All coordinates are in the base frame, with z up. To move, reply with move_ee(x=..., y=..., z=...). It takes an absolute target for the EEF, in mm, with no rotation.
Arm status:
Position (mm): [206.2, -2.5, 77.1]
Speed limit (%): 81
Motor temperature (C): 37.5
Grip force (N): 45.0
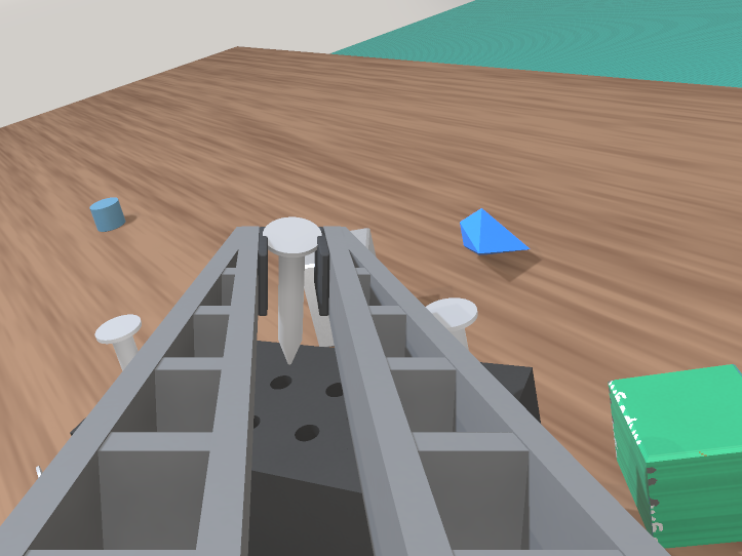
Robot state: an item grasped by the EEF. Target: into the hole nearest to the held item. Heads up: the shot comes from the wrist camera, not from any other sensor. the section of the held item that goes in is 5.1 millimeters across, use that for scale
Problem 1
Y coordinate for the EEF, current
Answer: -2.5
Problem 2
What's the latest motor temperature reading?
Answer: 37.5 C
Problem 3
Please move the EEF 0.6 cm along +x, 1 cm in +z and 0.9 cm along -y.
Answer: move_ee(x=212.2, y=-11.5, z=87.1)
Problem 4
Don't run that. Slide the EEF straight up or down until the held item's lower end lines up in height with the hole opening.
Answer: move_ee(x=206.2, y=-2.5, z=61.6)
